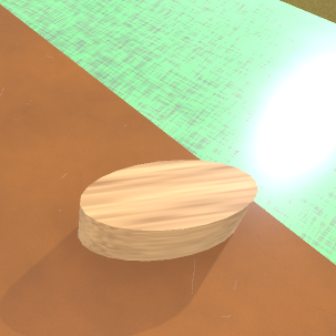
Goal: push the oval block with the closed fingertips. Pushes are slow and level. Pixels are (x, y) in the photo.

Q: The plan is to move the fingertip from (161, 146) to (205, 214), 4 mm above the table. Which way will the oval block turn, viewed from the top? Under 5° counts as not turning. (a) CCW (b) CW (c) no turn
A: b
